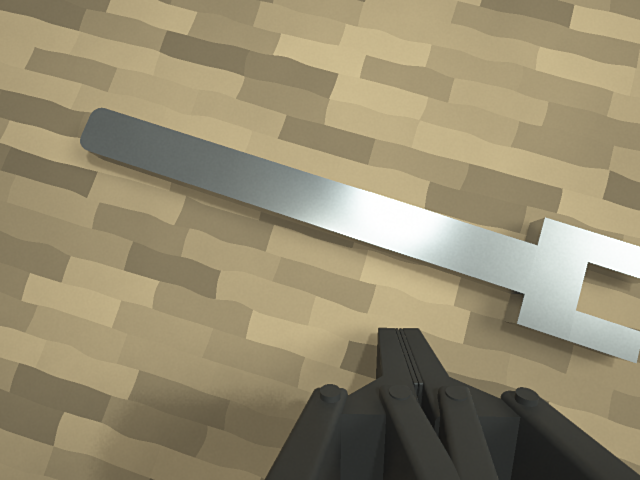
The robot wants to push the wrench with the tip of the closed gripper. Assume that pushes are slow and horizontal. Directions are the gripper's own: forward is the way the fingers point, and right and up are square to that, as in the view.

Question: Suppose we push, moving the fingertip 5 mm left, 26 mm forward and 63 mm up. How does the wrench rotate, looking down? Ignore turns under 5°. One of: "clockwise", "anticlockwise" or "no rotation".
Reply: anticlockwise

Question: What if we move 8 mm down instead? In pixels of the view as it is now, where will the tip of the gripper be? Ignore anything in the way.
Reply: [395, 379]
